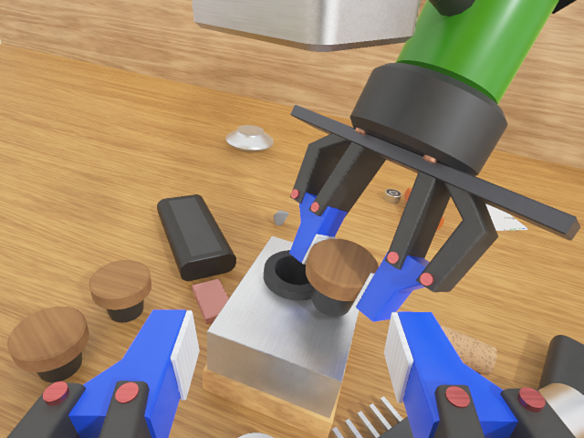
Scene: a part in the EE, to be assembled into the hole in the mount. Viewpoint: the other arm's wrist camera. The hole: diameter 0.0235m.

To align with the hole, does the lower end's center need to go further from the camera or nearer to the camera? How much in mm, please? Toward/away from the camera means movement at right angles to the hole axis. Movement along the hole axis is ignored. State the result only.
17 mm further
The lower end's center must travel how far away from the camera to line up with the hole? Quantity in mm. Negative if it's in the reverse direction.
17
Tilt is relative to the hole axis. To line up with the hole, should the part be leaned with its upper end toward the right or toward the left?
Its upper end should be leaned toward the left.
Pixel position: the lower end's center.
[331, 300]
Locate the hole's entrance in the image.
[296, 269]
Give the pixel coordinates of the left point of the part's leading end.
[311, 295]
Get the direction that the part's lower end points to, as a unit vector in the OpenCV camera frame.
[-0.14, 0.80, 0.58]
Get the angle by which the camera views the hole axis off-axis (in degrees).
49
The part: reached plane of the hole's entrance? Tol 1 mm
Yes
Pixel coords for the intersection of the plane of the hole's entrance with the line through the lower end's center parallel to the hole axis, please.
[331, 301]
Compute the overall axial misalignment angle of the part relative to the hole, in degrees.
3
